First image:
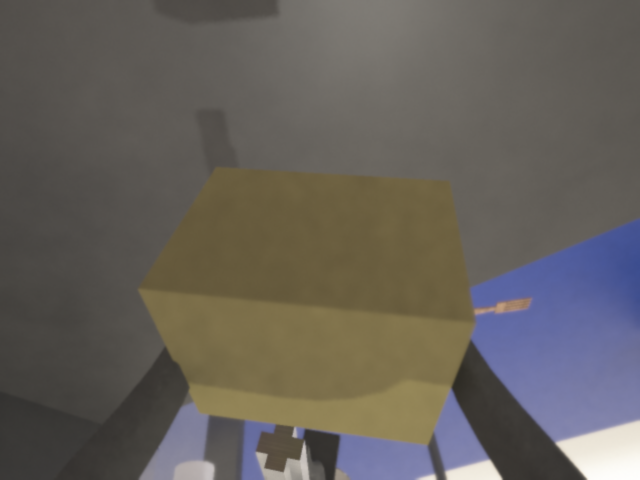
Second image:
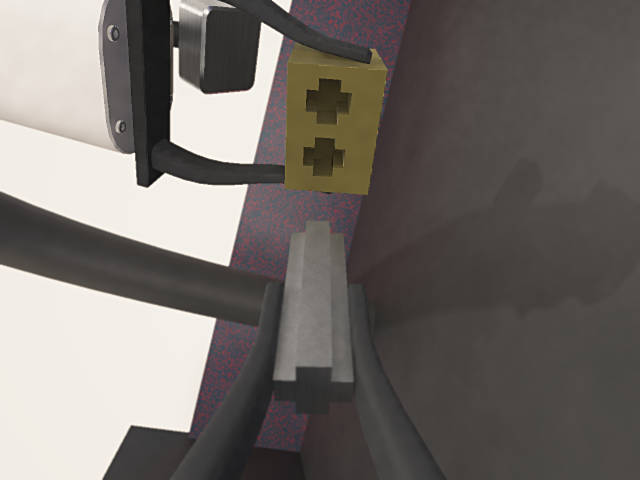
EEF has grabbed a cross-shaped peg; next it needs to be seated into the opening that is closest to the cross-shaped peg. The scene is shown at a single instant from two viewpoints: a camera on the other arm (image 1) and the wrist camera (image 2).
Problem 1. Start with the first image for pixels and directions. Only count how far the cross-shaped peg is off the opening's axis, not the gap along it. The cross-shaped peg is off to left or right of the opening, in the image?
Left
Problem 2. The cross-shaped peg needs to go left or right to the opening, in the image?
Right
